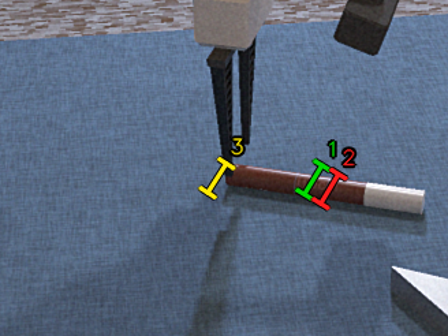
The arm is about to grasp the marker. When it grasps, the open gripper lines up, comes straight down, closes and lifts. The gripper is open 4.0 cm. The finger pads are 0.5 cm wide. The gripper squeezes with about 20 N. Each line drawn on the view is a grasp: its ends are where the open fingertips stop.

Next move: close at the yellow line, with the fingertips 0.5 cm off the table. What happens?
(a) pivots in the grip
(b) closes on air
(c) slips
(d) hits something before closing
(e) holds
b
